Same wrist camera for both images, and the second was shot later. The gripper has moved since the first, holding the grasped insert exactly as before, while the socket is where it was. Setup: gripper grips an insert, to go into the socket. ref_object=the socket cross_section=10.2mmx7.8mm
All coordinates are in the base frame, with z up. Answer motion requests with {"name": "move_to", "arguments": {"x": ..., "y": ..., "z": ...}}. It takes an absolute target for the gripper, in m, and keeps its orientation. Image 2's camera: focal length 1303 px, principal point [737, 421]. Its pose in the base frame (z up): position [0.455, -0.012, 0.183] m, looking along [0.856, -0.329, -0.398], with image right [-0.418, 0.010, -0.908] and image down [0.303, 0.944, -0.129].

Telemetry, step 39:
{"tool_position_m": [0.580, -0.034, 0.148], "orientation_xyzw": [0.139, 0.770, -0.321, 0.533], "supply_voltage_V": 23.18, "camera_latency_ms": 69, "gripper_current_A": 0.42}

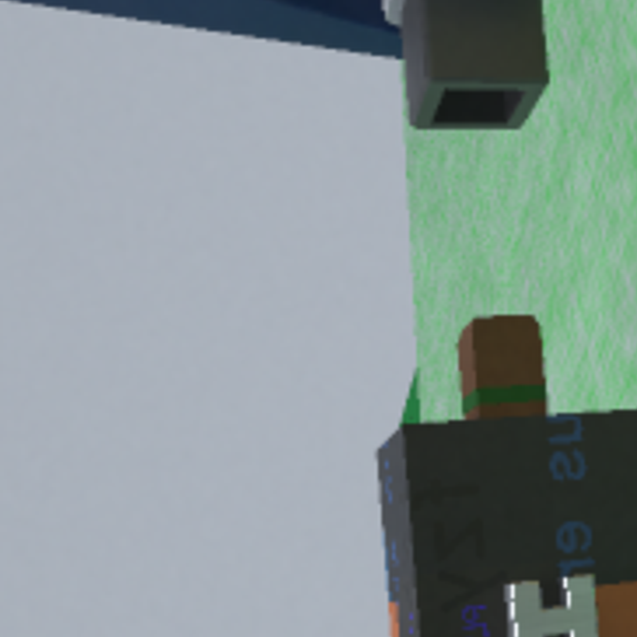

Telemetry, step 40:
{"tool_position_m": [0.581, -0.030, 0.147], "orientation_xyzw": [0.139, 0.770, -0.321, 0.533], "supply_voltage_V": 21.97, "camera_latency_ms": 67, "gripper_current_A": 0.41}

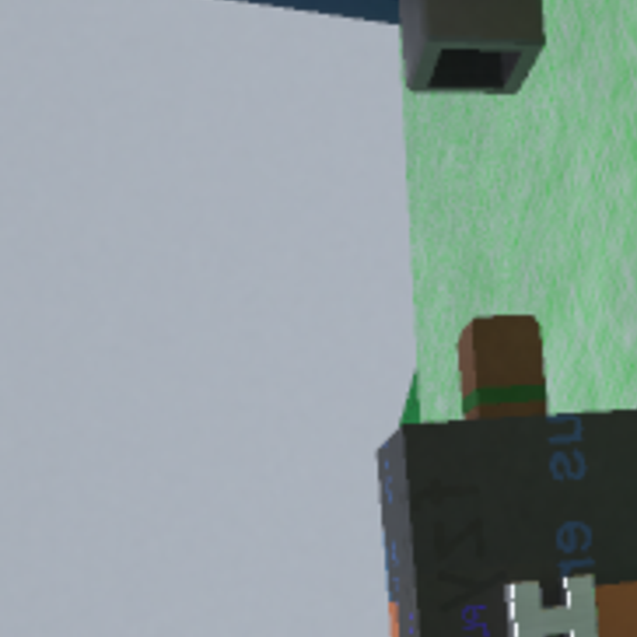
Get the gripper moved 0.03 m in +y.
{"name": "move_to", "arguments": {"x": 0.581, "y": 0.000, "z": 0.147}}
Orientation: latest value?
[0.139, 0.770, -0.321, 0.533]
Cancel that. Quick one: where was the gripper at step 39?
[0.580, -0.034, 0.148]
